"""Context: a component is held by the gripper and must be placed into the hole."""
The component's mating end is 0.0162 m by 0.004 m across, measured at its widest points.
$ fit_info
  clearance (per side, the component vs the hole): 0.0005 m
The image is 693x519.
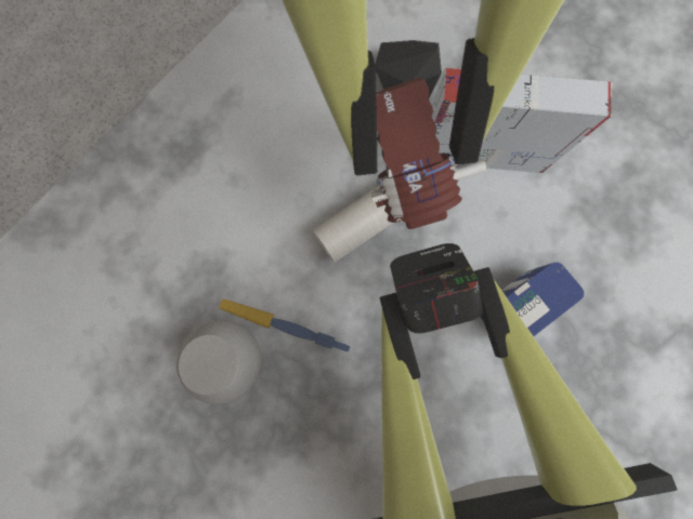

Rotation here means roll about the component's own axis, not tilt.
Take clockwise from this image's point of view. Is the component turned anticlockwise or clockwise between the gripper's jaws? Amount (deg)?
1 degree clockwise
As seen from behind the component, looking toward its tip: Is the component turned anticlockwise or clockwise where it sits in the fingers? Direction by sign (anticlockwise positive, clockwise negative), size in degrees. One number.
-1
